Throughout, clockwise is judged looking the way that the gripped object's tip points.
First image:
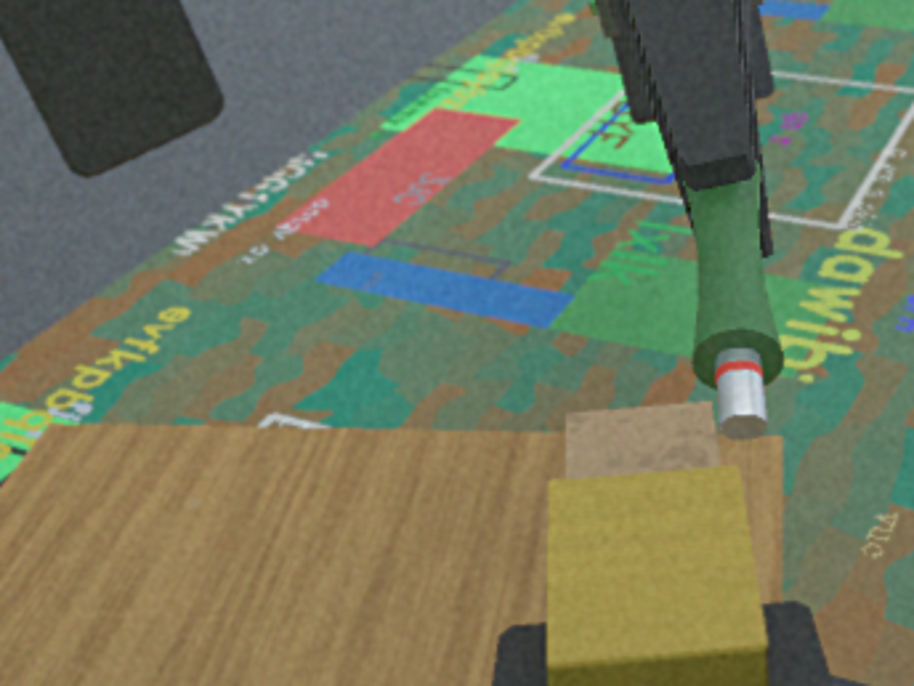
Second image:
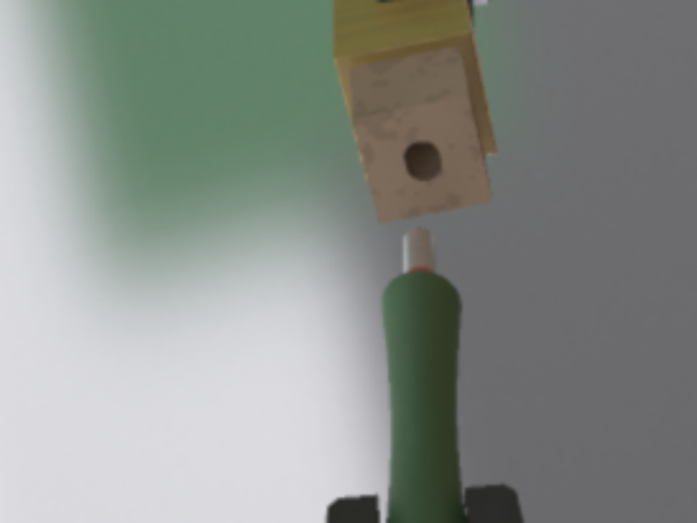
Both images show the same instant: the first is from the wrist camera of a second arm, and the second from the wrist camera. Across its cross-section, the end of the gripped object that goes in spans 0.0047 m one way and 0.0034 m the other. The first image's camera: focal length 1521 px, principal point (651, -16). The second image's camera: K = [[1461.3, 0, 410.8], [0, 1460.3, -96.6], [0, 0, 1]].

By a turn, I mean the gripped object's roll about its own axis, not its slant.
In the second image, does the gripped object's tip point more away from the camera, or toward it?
away
